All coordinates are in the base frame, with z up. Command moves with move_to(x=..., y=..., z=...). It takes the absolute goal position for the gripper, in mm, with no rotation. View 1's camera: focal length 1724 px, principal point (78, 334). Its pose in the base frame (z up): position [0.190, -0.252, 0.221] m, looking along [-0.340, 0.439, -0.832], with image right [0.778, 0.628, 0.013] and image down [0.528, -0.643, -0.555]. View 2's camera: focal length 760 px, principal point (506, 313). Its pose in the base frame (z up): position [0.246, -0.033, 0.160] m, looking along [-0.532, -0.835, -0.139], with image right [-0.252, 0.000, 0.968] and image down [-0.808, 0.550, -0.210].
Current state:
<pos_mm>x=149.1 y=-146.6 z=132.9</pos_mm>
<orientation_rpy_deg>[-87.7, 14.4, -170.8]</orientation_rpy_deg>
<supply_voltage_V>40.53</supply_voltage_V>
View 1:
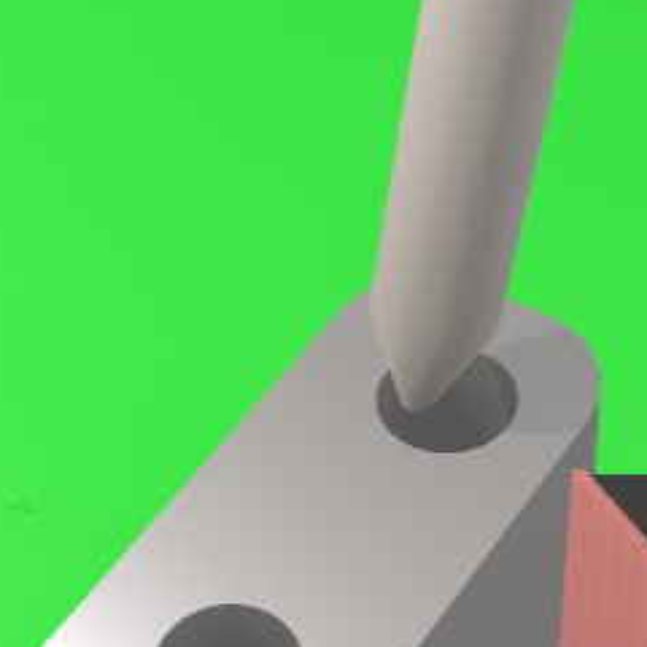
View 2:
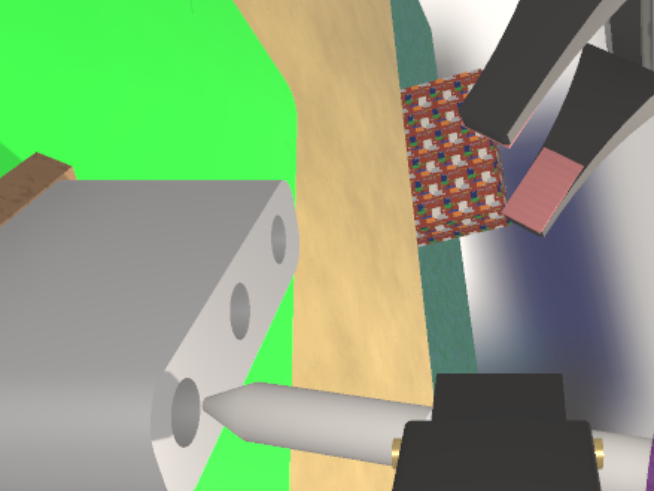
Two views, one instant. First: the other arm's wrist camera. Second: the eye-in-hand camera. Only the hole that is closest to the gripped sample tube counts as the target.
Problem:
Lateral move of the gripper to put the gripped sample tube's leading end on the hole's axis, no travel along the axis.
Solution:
move_to(x=150.1, y=-142.7, z=133.2)
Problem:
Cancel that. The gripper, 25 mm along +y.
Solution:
move_to(x=149.1, y=-121.6, z=132.9)
